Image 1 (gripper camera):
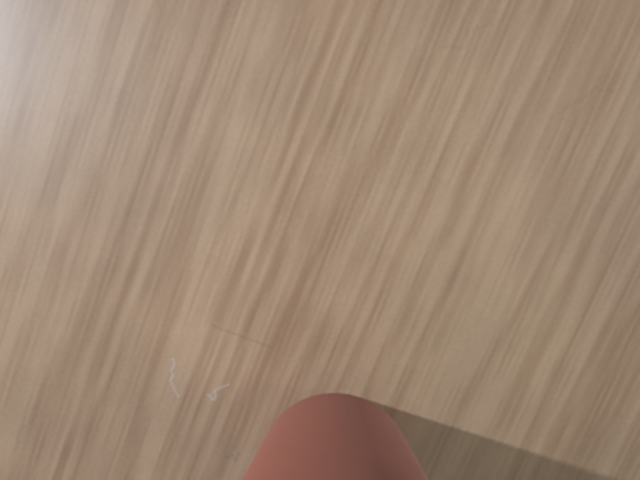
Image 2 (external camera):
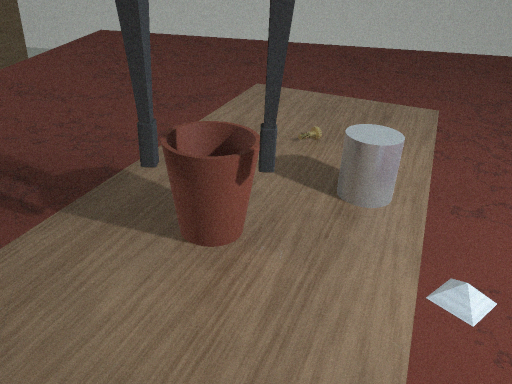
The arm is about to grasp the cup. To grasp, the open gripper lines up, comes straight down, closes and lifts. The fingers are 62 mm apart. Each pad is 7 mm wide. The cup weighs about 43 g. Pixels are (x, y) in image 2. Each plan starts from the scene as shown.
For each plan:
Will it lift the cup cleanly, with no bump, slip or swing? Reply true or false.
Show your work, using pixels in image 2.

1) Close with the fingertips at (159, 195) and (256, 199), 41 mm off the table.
Way in: clear.
The fingers overlap it by 30 mm from their tips.
They meet a corner or a slope.
That's too steep for friction to hold.
Answer: false

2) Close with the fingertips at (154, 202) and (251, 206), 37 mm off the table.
Way in: clear.
The fingers overlap it by 35 mm from their tips.
They only catch its edge, so the first finger pushes it aside.
Answer: false
